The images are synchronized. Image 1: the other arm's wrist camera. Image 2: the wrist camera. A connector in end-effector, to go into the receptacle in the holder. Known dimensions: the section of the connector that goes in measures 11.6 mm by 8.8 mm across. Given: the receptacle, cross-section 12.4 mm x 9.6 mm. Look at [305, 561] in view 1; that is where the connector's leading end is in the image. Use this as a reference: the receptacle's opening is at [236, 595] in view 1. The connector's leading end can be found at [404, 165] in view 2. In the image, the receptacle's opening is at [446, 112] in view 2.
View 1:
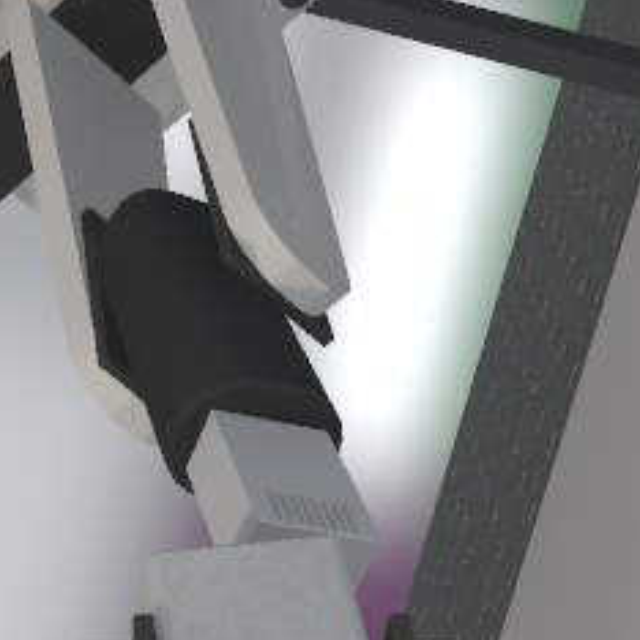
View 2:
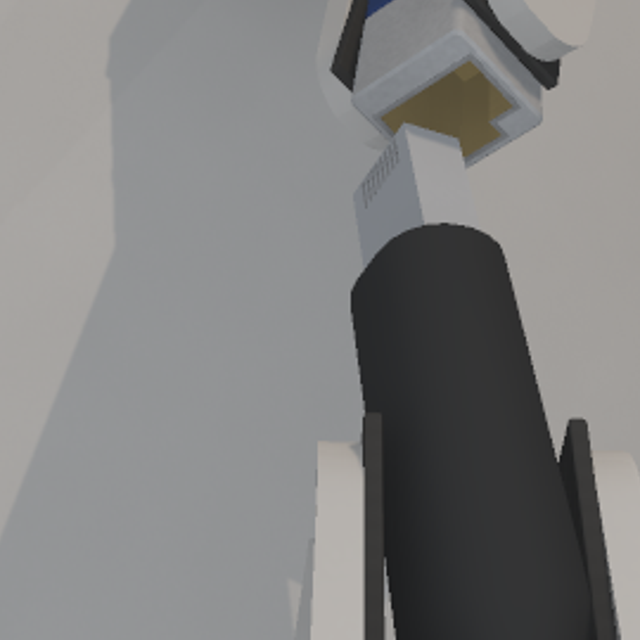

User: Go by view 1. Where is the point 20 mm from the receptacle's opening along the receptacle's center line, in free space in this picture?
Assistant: [194, 398]

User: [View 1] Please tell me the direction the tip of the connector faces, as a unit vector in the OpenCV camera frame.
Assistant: [0.17, 0.40, -0.90]

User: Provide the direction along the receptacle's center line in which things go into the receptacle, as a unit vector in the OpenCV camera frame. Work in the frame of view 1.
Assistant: [0.11, 0.62, -0.78]

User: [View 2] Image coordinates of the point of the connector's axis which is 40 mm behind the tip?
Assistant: [472, 516]

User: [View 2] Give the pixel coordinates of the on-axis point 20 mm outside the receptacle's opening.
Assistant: [437, 237]

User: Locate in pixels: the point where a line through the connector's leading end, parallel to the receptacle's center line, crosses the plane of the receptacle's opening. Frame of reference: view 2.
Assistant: [406, 147]

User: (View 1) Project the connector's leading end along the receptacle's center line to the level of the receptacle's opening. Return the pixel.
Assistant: [314, 594]

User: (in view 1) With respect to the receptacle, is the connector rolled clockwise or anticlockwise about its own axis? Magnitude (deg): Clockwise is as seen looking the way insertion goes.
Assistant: anticlockwise, 22°

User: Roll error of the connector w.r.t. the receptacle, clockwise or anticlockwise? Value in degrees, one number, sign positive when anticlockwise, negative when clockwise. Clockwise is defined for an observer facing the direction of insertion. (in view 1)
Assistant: 22

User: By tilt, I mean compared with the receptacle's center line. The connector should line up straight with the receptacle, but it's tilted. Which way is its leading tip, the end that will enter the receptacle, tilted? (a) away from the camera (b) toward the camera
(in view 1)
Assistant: b

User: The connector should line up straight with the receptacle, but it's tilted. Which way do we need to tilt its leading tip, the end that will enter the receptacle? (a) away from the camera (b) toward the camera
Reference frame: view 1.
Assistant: a

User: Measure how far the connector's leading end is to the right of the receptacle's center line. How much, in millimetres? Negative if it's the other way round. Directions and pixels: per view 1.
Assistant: 6

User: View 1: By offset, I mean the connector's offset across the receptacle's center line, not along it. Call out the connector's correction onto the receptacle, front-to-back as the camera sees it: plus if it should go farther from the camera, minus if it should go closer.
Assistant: -2 mm

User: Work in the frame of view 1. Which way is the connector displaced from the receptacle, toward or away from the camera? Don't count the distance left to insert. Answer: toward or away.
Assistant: away
